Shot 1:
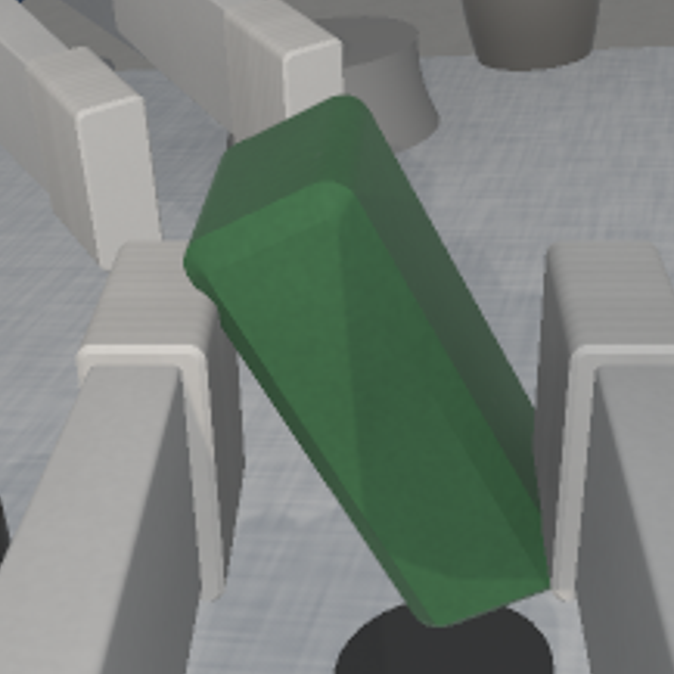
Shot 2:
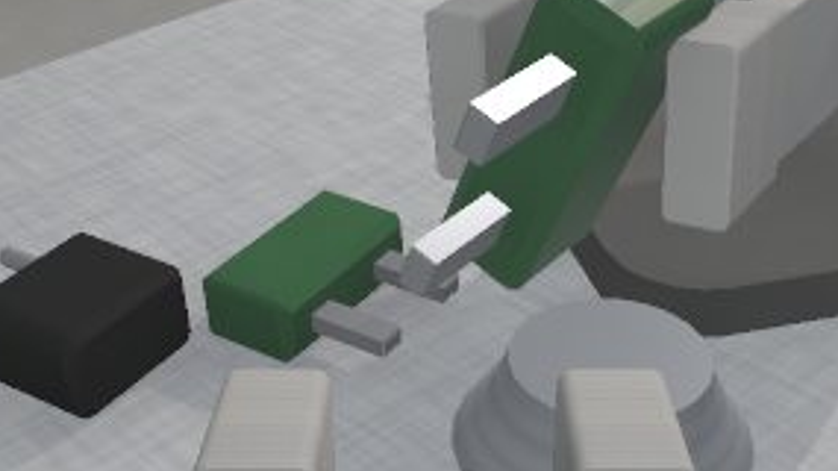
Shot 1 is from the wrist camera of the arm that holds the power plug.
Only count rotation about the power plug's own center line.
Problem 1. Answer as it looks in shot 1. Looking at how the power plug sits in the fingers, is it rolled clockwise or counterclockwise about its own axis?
counterclockwise
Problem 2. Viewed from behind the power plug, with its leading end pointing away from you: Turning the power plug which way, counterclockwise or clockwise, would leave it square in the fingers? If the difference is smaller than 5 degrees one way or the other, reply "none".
clockwise
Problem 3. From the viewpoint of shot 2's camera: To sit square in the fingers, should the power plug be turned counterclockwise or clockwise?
counterclockwise
